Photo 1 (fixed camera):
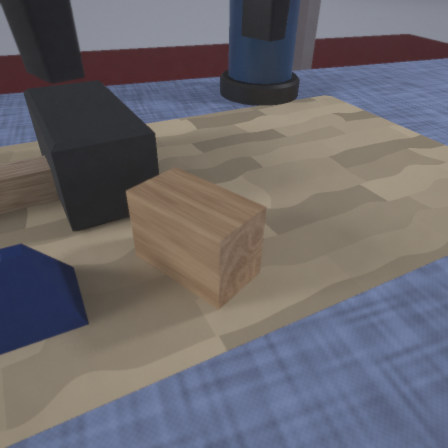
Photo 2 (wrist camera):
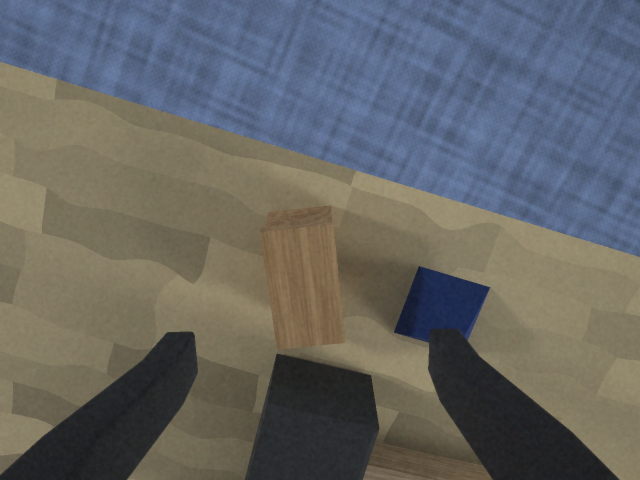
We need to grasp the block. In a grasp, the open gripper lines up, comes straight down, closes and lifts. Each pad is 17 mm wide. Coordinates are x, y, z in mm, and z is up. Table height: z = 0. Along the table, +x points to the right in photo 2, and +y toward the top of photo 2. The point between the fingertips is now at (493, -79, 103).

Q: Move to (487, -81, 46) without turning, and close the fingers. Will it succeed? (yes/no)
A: no

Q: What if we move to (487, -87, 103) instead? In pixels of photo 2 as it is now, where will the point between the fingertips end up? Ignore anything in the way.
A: (293, 375)

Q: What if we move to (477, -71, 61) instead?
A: (274, 286)

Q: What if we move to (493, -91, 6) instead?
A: (317, 284)
